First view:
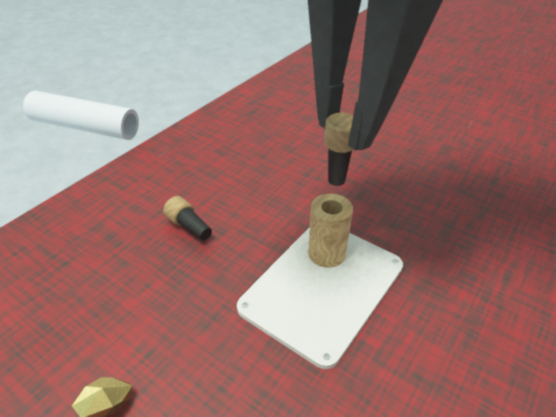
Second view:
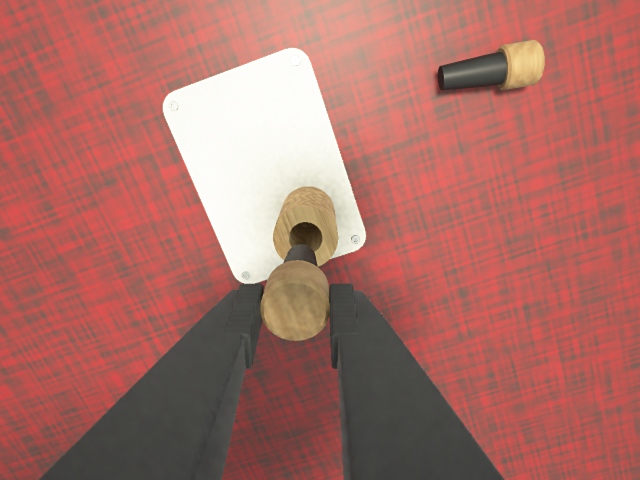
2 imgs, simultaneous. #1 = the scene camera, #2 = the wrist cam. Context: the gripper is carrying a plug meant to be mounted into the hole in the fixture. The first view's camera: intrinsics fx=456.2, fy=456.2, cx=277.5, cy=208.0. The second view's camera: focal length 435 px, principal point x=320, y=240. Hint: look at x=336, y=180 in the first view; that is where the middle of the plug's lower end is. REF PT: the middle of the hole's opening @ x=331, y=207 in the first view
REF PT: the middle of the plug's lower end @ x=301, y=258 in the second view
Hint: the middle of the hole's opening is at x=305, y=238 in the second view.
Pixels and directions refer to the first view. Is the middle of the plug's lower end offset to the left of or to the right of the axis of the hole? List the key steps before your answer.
Tip at x=336, y=180, hole at x=331, y=207
Gap along the axis ≈ 19.8 mm
Pushed straight in, it lands at x=333, y=207
Its miss has a component of 1.7 px to the right
Scale that way ≈ 1.75 px/mm
Offset = 1.7 / 1.75 = 1.0 mm
=> Right

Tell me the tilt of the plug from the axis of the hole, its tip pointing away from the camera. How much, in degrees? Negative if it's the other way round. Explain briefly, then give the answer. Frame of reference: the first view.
If it were straight, the plug would be seen about 52° from end-on
It's seen about 52° from end-on
Its tail end leans 52 - 52 = 0°
=> 0
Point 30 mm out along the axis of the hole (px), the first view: x=336, y=165
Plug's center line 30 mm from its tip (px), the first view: x=341, y=133
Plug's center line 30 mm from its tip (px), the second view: x=296, y=297
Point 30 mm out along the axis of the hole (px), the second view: x=302, y=268
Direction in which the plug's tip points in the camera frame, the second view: [0.00, -0.30, 0.95]
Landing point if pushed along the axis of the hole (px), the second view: x=303, y=239
